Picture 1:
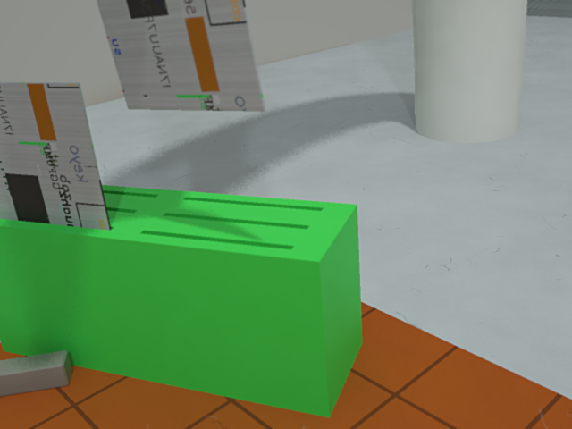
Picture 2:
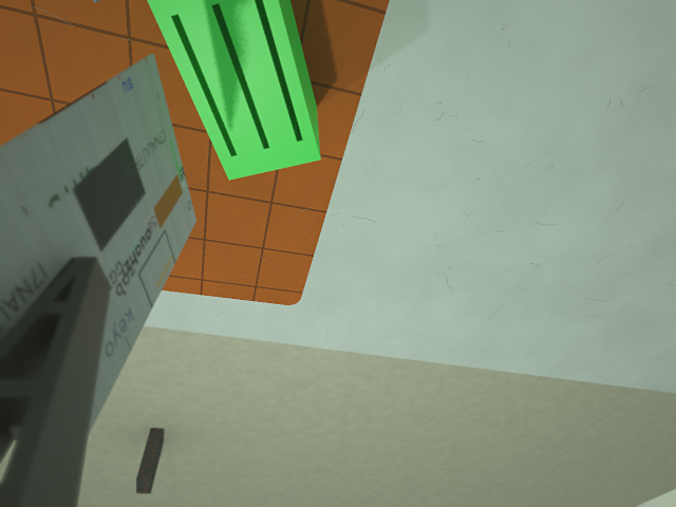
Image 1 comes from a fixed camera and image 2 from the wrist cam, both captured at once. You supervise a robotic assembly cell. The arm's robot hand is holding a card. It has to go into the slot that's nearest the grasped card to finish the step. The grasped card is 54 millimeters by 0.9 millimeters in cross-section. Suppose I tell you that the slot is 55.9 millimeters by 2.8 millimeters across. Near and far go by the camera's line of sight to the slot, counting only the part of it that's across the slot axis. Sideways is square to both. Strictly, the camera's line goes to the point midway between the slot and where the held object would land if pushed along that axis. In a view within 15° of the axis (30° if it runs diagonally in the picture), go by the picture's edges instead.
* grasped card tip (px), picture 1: (191, 110)
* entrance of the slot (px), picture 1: (213, 239)
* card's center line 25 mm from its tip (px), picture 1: (170, 24)
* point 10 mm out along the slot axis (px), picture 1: (209, 211)
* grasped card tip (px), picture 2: (176, 147)
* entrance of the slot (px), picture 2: (207, 93)
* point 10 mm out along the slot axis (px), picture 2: (203, 103)
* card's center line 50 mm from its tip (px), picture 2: (104, 242)
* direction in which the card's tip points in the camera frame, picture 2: [0.00, -0.61, 0.79]
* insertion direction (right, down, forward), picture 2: [-0.07, -0.66, 0.74]
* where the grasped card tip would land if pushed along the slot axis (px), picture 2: (202, 95)
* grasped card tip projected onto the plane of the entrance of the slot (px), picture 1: (210, 242)
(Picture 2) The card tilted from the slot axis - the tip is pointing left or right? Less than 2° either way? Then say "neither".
right
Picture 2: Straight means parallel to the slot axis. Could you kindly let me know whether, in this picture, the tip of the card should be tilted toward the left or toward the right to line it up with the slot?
The tip should be tilted toward the left.
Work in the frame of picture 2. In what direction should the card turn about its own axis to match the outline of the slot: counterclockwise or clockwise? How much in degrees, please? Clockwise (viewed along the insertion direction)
counterclockwise, 12°
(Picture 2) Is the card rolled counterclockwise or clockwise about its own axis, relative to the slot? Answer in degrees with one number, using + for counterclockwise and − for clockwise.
-12
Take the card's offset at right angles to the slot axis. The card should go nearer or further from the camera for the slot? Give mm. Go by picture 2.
Nearer, 1.6 mm.
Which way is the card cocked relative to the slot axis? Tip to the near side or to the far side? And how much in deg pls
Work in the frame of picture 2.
far side, 1°
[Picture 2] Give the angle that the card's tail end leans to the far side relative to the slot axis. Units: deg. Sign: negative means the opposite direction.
-1
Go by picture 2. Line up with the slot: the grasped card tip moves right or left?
right
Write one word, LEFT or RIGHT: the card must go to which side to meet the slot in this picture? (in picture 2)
RIGHT
